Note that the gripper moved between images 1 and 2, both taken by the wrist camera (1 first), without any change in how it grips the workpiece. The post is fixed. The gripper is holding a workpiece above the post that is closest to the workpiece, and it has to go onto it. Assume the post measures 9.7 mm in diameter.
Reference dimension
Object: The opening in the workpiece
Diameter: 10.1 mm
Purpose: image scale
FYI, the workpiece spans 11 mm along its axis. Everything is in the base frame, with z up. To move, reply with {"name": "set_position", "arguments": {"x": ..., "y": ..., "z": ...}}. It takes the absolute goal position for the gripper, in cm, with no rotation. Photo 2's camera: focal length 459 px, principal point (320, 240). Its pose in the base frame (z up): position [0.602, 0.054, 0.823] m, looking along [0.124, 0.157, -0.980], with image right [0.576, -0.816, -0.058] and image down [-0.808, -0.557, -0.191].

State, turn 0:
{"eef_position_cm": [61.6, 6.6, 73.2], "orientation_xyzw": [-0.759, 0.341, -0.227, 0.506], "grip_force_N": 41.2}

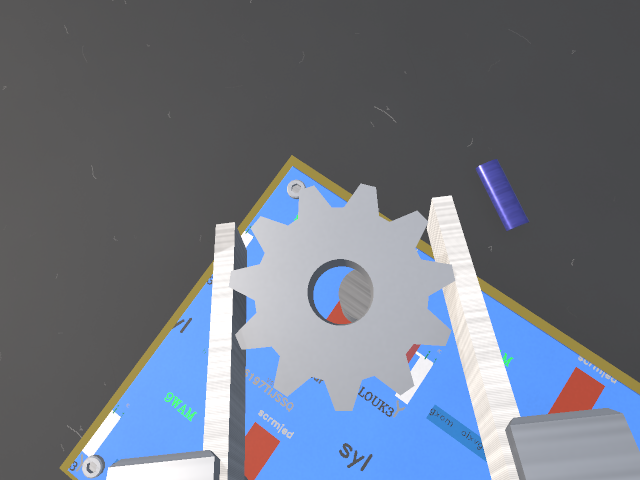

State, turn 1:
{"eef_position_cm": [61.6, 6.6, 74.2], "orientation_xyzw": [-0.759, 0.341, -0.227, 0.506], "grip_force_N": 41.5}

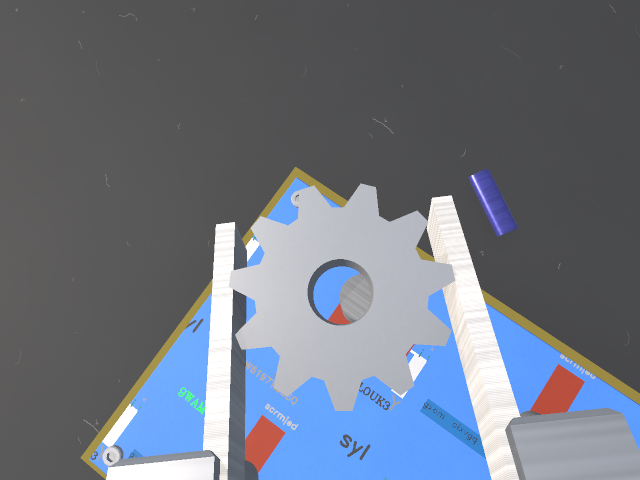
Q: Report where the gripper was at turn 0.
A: [61.6, 6.6, 73.2]

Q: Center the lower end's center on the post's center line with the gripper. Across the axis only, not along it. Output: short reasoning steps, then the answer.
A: Now at [61.6, 6.6, 74.2]
Move by [0.3, -0.3, 0.0]
x: 61.6 + 0.3 = 61.9
y: 6.6 - 0.3 = 6.3
z: 74.2 + 0.0 = 74.2
So: {"name": "set_position", "arguments": {"x": 61.9, "y": 6.3, "z": 74.2}}

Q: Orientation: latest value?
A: [-0.759, 0.341, -0.227, 0.506]

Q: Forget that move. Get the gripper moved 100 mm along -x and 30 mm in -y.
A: {"name": "set_position", "arguments": {"x": 51.6, "y": 3.6, "z": 74.2}}
